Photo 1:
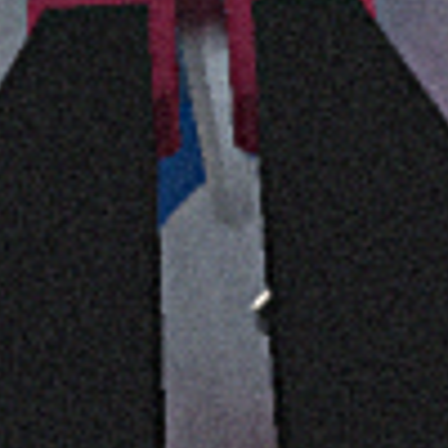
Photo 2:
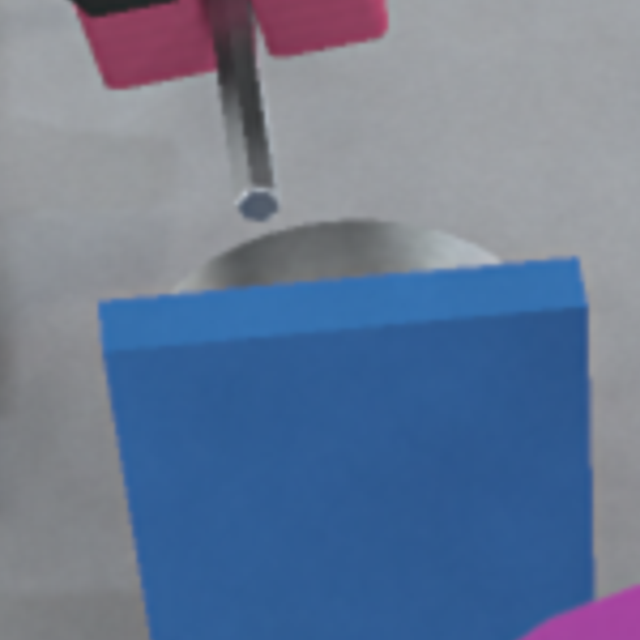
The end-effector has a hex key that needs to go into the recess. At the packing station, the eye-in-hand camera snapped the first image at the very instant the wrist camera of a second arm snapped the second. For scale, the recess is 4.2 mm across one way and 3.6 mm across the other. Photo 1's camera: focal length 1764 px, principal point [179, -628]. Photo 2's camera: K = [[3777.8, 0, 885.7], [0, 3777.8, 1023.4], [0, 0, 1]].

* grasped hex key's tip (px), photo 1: [234, 209]
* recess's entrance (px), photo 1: [277, 313]
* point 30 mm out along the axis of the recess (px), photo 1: [259, 163]
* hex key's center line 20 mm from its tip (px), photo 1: [212, 83]
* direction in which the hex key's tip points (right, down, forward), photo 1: [0.10, 0.78, 0.62]
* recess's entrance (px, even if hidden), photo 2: [317, 405]
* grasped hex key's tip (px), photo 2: [258, 206]
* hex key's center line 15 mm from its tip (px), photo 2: [241, 86]
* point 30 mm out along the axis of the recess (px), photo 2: [281, 139]
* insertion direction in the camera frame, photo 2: [0.18, 0.80, -0.57]
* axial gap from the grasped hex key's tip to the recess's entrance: 22.7 mm
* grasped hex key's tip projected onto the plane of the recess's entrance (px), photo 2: [285, 410]
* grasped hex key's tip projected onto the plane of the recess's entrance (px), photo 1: [250, 319]

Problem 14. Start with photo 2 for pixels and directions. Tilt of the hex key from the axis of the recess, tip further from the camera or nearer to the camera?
nearer

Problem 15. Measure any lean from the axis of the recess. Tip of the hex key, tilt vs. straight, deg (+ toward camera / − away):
2°

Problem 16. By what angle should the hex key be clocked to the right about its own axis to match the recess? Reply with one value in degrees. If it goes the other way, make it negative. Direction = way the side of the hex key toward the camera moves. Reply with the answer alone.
12
